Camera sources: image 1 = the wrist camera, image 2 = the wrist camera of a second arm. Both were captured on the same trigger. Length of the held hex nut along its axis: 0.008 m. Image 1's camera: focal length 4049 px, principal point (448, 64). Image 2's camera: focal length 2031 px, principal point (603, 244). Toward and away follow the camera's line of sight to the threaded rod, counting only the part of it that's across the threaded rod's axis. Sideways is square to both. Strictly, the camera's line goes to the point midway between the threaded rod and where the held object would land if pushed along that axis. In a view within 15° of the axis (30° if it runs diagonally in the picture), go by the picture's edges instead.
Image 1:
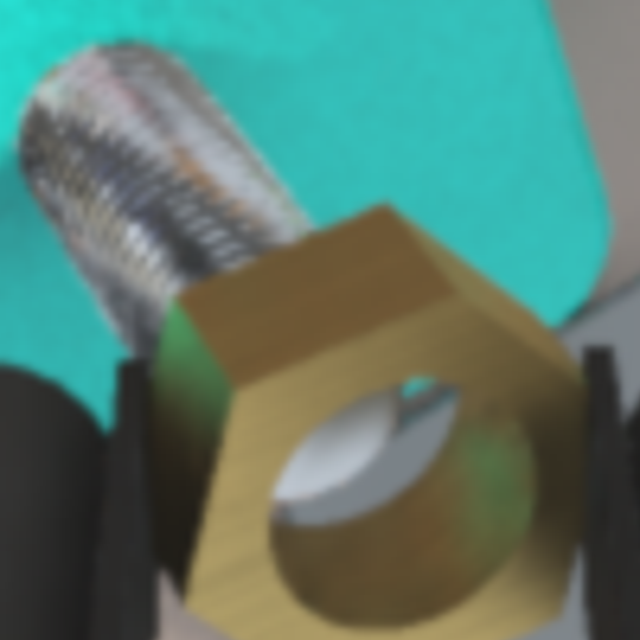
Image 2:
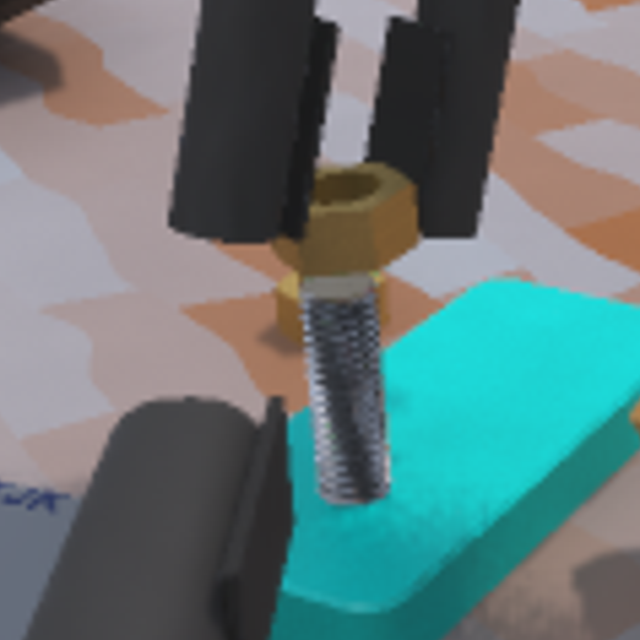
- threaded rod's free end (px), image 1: (298, 401)
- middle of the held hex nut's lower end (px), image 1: (331, 405)
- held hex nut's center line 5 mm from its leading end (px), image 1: (373, 464)
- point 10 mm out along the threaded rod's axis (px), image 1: (373, 509)
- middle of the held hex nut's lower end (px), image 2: (347, 250)
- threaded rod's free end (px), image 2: (337, 284)
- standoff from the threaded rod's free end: 5.3 mm
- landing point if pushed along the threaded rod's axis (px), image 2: (350, 289)
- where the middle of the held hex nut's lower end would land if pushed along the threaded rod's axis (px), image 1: (292, 350)

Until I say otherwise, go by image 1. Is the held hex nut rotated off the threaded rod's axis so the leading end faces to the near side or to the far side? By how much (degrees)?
near side, 2.9 deg

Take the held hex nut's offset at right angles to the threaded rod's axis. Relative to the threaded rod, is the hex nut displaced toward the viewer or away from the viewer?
Toward the viewer

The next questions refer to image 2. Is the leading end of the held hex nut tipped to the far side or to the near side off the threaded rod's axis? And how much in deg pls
near side, 1.3 deg

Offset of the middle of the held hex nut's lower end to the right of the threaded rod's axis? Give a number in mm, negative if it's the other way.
1.5
